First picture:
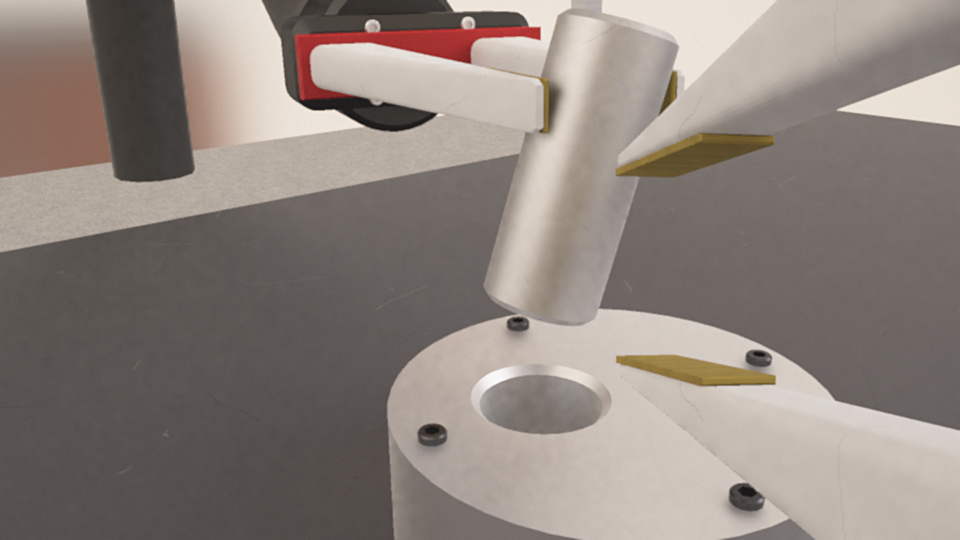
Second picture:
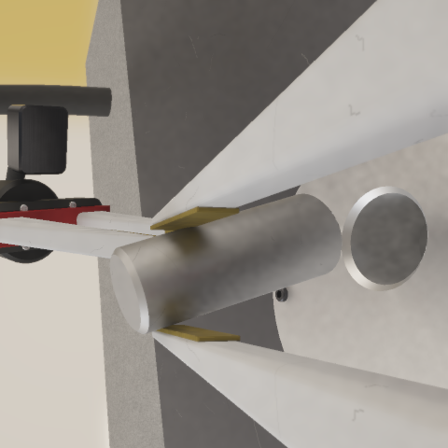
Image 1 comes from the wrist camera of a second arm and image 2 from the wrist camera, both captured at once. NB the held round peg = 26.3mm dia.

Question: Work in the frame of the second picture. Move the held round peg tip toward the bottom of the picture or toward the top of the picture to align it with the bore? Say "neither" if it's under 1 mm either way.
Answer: down
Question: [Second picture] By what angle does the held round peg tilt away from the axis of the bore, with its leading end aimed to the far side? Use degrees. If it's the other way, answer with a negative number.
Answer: 3
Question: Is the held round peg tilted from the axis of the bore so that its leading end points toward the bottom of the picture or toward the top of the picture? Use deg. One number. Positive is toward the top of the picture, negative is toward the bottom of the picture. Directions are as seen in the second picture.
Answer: 17
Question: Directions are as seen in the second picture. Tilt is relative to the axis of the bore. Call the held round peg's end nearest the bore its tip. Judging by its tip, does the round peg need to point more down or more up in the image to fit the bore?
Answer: down
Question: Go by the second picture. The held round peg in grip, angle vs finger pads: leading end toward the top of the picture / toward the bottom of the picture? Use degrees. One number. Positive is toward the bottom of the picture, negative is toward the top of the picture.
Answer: -17
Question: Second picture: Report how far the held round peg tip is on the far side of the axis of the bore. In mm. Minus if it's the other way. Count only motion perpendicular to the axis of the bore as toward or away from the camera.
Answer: 0
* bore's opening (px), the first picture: [540, 396]
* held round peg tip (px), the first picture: [537, 306]
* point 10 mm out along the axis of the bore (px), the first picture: [541, 358]
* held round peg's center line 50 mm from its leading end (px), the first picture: [601, 87]
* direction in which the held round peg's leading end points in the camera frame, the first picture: [-0.26, 0.94, 0.22]
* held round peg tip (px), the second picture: [312, 233]
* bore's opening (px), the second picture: [379, 239]
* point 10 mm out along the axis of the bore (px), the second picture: [351, 238]
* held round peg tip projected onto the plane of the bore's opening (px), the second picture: [379, 235]
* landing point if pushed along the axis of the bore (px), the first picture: [536, 397]
